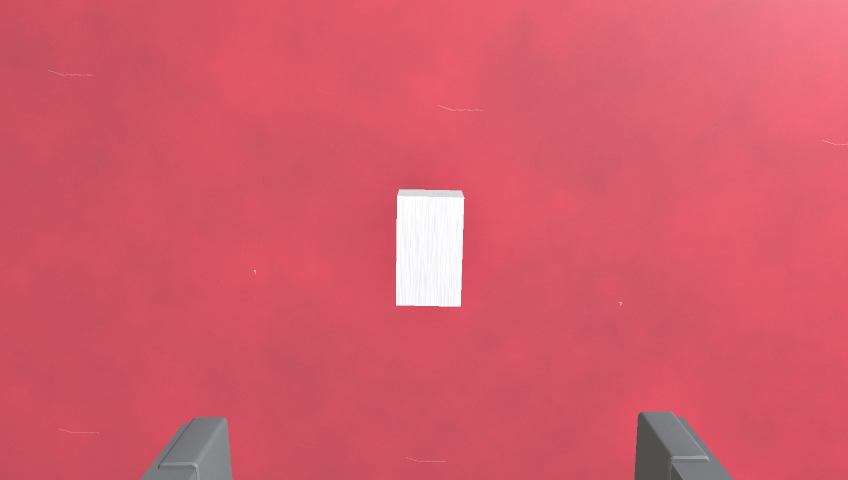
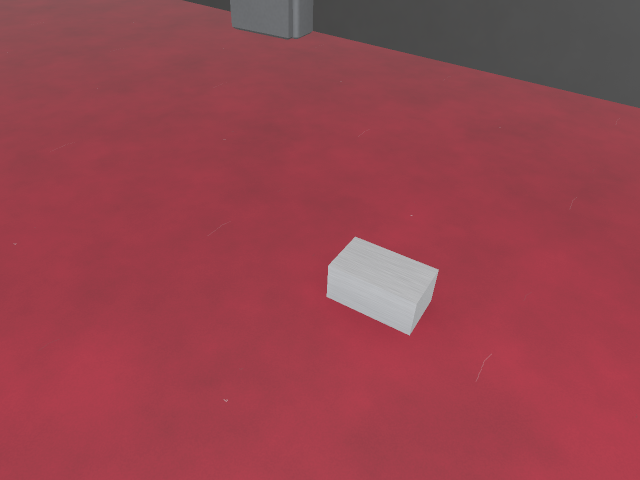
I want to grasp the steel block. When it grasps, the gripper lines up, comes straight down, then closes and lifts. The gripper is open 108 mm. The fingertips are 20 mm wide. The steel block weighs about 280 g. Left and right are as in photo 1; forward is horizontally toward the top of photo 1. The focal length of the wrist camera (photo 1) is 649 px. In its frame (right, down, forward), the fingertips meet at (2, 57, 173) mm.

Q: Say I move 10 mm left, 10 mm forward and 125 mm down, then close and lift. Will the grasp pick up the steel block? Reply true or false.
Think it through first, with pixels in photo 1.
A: Open fingertips: (288, 288) and (527, 285)
Their height above the table: 27 mm
Way in: clear.
Between the pads: nothing. They close 3 mm short of it.
Answer: false

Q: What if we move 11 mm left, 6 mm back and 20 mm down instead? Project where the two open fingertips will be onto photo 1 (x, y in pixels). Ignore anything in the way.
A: (213, 437) and (575, 432)

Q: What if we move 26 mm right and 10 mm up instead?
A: (322, 477) and (752, 471)

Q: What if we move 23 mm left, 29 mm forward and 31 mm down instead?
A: (178, 315) and (532, 310)

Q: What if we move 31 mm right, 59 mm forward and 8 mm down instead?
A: (343, 233) and (758, 226)
